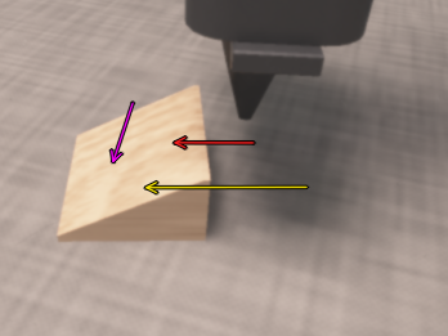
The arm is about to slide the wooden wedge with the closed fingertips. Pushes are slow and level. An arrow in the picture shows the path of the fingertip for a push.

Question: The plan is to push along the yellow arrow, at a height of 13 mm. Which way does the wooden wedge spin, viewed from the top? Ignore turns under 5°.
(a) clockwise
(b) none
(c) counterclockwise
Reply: a
